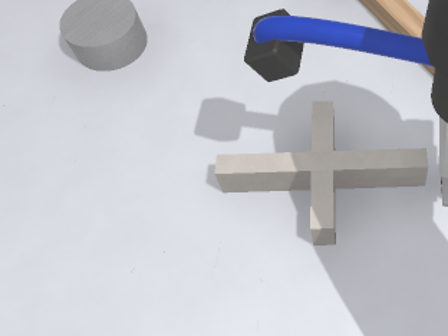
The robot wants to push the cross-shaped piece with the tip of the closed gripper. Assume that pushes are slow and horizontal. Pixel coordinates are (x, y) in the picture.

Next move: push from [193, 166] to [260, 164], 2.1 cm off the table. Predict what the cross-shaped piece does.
It slides along with almost no turn.
